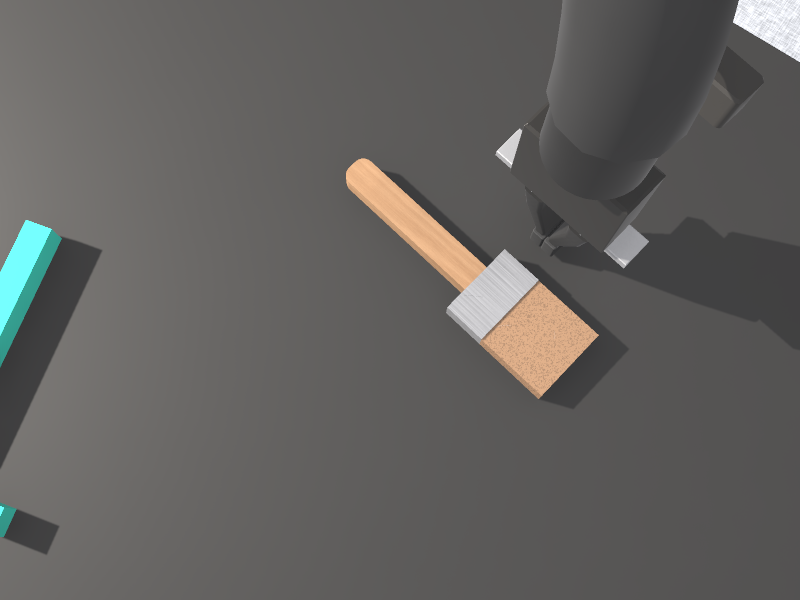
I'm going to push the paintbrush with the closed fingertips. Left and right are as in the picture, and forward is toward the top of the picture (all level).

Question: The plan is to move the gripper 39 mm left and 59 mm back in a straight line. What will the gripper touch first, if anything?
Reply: The paintbrush
